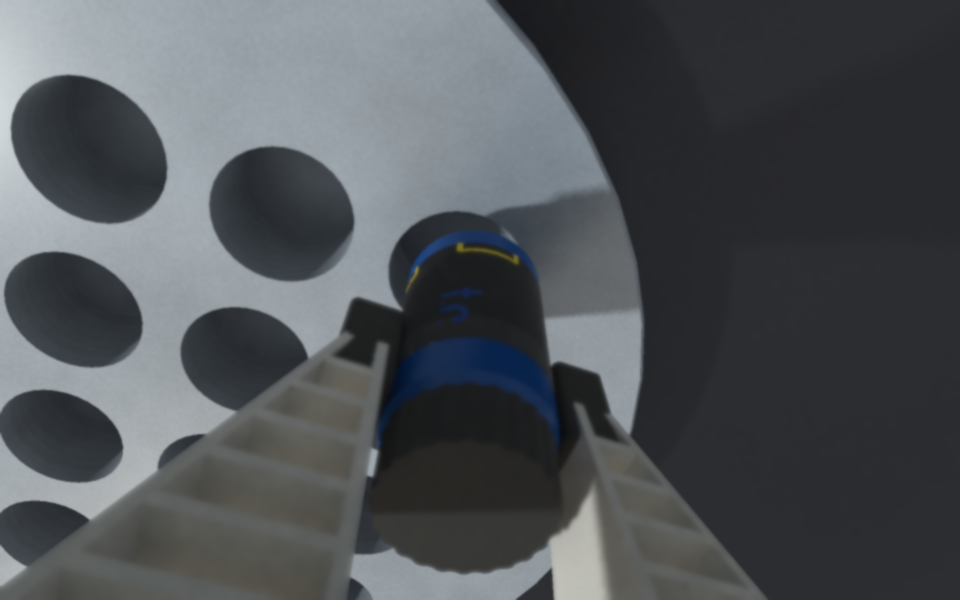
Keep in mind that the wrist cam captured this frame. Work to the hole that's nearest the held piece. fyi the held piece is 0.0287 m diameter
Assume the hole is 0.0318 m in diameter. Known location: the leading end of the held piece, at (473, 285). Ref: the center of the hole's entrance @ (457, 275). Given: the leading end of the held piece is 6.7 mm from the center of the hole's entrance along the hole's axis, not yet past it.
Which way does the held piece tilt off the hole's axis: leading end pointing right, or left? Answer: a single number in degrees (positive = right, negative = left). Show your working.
Leading end at (473, 285)
50 mm back along its center line: (468, 445)
If it were straight, that would be at (475, 432)
The difference has a component of 7.0 px left
At about 6.42 px/mm, that's 7.0 / 6.42 = 1.1 mm
Its back end leans asin(1.1 / 50) = 1° that way, so its leading end points right
Answer: 1

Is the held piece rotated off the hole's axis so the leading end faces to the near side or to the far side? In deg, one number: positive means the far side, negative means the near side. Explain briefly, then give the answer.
If it were straight, the held piece would be seen about 27° from end-on
It's seen about 30° from end-on
Its back end leans 30 - 27 = 3° to the far side, so its leading end points to the near side
Answer: -3

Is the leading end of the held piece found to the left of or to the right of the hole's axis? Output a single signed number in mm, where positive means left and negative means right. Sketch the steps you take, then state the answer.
Leading end at (473, 285), hole at (457, 275)
Gap along the axis ≈ 6.7 mm
Pushed straight in, it lands at (473, 271)
Its miss has a component of 16.7 px right
Scale that way ≈ 4.33 px/mm
Offset = 16.7 / 4.33 = 3.9 mm
Answer: -3.9

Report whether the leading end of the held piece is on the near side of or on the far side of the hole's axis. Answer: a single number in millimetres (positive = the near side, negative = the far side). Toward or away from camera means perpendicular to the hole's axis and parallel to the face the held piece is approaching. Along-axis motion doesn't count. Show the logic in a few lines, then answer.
Leading end at (473, 285), hole at (457, 275)
Gap along the axis ≈ 6.7 mm
Pushed straight in, it lands at (473, 271)
Its miss has a component of 4.3 px to the near side
Scale that way ≈ 3.89 px/mm
Offset = 4.3 / 3.89 = 1.1 mm
Answer: 1.1

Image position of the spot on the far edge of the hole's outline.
(456, 334)

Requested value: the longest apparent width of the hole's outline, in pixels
137 px

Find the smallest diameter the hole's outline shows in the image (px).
122 px

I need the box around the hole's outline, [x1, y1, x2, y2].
[388, 211, 525, 334]

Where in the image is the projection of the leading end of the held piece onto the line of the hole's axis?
(456, 289)
